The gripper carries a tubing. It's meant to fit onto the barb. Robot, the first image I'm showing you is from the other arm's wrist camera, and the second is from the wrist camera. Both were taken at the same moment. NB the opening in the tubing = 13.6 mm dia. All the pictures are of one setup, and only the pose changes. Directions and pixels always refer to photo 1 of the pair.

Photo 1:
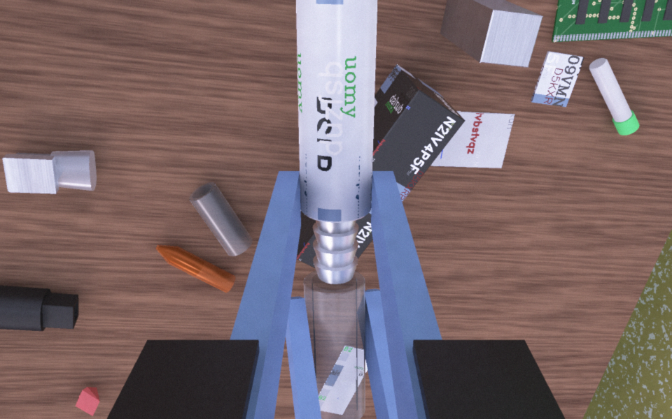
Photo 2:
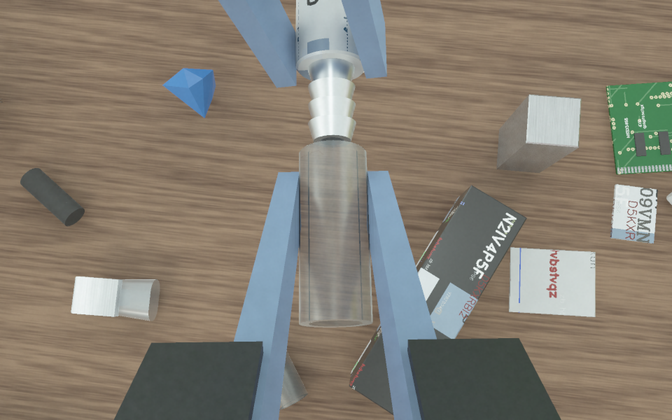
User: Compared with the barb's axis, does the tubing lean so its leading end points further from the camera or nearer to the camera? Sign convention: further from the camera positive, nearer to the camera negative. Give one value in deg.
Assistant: 4

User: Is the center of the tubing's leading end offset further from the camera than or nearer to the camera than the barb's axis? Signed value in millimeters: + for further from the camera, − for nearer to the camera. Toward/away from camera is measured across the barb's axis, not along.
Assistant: 2.1

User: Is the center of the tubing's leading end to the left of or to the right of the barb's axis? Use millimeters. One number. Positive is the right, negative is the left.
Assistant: -0.4

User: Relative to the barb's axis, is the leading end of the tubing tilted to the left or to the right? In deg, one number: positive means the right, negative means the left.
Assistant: -1
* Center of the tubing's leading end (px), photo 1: x=334, y=279
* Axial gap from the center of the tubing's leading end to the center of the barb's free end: 2.8 mm

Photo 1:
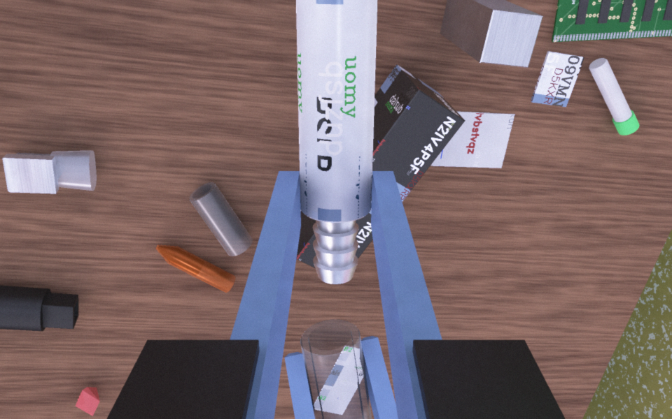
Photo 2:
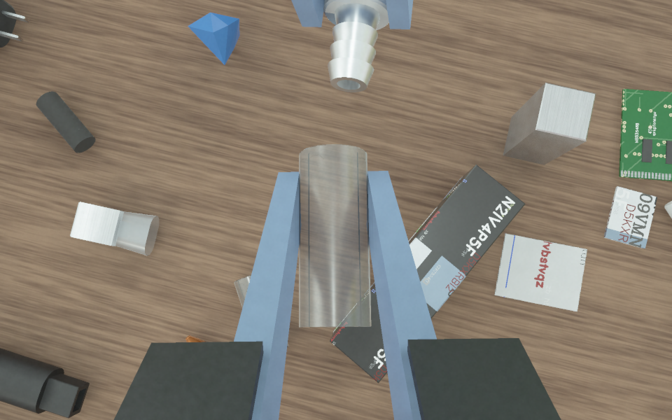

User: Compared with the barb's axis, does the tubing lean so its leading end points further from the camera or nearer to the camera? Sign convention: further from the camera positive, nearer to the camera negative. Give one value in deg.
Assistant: -1

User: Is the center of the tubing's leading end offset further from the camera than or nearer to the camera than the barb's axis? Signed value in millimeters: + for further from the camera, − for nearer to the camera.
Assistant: -1.2

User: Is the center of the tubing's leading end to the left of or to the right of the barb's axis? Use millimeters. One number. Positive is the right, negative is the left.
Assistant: -1.6

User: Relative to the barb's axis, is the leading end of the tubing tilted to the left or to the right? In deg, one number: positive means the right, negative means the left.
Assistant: -8
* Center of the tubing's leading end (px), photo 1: x=329, y=336
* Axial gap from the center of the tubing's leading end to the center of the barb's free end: 20.9 mm
